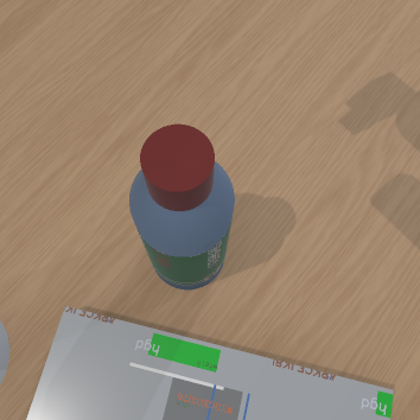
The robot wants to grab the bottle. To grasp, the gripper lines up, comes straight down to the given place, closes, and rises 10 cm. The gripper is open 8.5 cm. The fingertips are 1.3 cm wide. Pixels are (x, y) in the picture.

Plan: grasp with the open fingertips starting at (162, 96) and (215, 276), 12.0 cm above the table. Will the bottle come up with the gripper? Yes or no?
Yes
